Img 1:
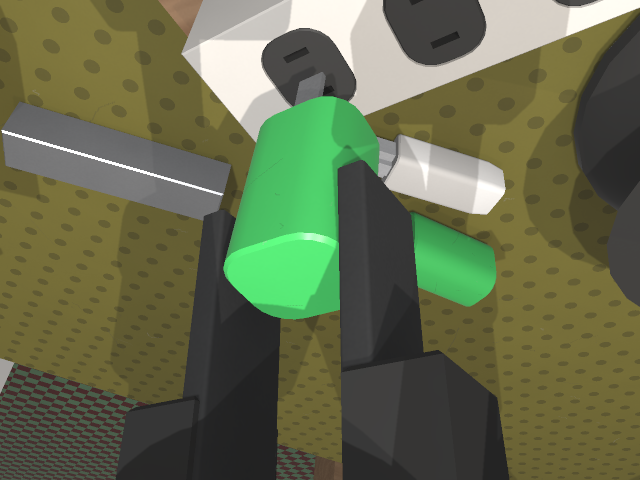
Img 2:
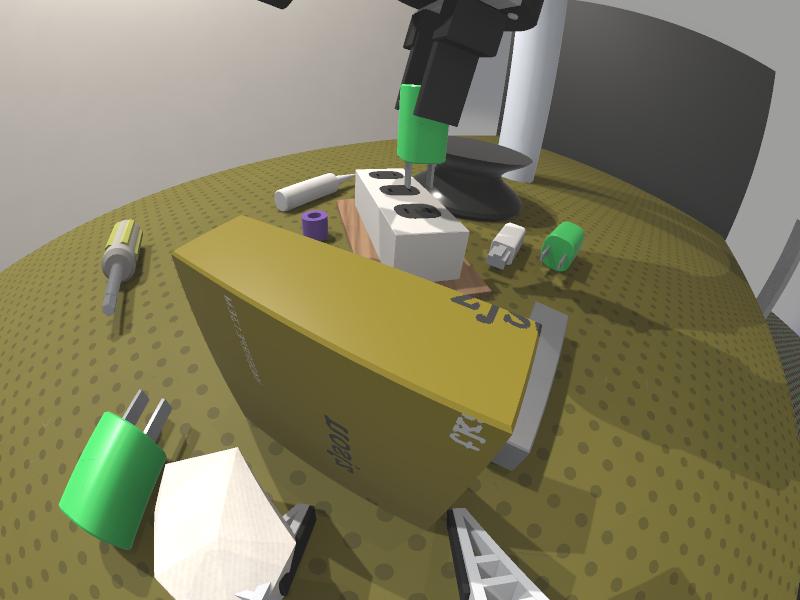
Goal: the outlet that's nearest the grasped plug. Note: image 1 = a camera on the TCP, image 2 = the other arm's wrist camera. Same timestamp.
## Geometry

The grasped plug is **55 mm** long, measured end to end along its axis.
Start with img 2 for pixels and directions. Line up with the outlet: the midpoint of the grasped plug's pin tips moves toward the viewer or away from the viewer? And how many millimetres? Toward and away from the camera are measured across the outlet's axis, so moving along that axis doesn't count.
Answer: toward, 5.6 mm

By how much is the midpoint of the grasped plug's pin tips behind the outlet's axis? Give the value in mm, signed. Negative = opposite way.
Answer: 5.6

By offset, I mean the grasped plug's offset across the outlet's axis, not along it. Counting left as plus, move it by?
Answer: -1.2 mm

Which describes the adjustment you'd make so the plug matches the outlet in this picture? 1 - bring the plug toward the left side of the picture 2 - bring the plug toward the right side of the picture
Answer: 2

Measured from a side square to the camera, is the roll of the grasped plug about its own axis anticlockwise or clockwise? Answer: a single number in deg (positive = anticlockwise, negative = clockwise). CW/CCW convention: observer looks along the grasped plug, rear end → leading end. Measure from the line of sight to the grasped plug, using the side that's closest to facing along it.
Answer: 21

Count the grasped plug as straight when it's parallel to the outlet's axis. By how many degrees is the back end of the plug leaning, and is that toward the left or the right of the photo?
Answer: 2°, toward the left.
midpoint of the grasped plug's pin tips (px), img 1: [326, 98]
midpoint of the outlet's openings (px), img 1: [309, 74]
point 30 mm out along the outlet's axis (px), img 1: [295, 154]
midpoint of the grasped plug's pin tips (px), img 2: [418, 186]
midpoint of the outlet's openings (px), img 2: [417, 210]
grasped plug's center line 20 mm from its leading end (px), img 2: [421, 151]
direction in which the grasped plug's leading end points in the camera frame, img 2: [-0.05, 0.77, 0.63]
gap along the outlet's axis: 12.0 mm
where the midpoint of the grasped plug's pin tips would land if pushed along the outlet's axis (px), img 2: [416, 206]
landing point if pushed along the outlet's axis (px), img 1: [330, 69]

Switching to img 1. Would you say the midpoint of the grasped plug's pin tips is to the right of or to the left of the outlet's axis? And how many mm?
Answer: right, 5.0 mm

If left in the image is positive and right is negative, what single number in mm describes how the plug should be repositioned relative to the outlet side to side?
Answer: +5.0 mm
